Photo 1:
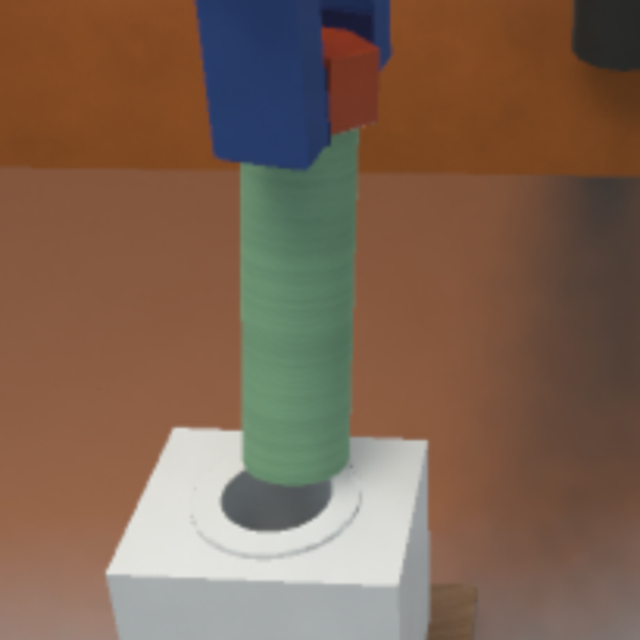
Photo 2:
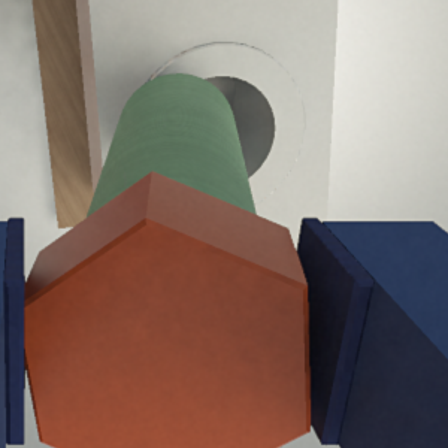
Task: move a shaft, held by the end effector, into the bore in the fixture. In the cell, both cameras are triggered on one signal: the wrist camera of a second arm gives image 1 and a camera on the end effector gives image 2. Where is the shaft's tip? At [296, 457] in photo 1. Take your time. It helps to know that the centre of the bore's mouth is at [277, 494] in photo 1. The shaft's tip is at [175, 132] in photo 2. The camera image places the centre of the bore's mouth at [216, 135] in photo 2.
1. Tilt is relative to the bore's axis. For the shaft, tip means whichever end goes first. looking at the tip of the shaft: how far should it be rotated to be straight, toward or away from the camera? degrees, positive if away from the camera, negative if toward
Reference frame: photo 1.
+8.9°

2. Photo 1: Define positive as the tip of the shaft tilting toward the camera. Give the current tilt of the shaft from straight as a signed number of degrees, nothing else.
8.9

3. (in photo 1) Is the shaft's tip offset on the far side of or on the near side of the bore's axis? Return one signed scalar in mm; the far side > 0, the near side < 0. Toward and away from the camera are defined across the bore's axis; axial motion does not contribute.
9

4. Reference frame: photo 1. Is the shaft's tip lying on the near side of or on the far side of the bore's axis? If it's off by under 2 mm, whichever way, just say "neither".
far side

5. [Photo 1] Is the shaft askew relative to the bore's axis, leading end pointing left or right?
left

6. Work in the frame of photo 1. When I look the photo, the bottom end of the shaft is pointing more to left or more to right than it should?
left
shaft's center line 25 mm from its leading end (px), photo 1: [297, 368]
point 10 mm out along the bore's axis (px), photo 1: [273, 463]
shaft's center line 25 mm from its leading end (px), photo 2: [173, 163]
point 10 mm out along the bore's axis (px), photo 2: [226, 147]
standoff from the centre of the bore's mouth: 4 mm
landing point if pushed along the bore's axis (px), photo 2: [172, 128]
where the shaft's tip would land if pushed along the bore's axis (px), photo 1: [297, 469]

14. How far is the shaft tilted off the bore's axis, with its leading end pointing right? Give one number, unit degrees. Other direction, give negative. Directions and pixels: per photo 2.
10.0

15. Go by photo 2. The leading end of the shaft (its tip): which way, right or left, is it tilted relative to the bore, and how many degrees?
Right, 10.0°

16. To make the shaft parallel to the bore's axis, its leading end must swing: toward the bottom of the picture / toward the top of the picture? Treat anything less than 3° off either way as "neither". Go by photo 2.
neither

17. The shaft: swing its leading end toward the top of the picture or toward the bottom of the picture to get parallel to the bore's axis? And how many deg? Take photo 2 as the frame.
1.0° up
